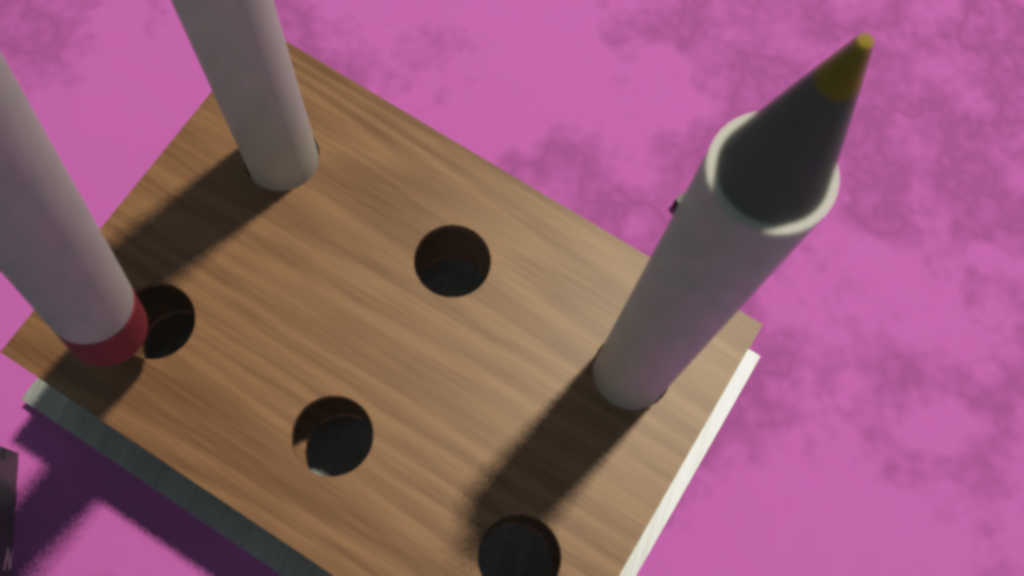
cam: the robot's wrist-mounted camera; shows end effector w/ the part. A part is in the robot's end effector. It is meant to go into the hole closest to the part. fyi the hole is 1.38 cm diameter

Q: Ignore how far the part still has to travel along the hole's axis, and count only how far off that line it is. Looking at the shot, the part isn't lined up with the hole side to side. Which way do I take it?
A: Right
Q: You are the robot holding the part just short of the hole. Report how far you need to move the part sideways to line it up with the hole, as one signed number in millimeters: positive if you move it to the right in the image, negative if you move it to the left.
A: +4.5 mm
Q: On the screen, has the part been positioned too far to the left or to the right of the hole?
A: It has been positioned too far to the left.
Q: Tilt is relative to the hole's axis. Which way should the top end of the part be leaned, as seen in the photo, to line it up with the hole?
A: Left
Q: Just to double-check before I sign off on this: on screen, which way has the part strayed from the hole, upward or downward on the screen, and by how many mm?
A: Downward, 4.4 mm
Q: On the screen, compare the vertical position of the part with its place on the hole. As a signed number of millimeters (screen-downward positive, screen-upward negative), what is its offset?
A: +4.4 mm
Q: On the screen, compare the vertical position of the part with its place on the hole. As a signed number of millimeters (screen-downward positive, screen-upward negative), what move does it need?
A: -4.4 mm
